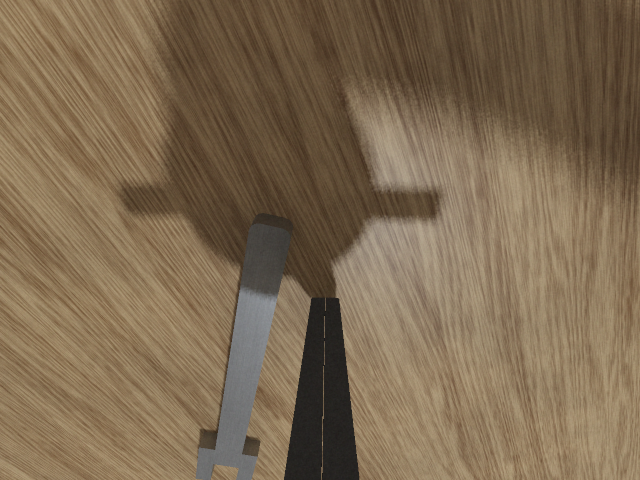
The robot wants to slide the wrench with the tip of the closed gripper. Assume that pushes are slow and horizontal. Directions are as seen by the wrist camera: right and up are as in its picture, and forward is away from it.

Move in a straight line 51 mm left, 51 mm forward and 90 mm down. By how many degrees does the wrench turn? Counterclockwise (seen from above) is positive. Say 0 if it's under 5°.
0
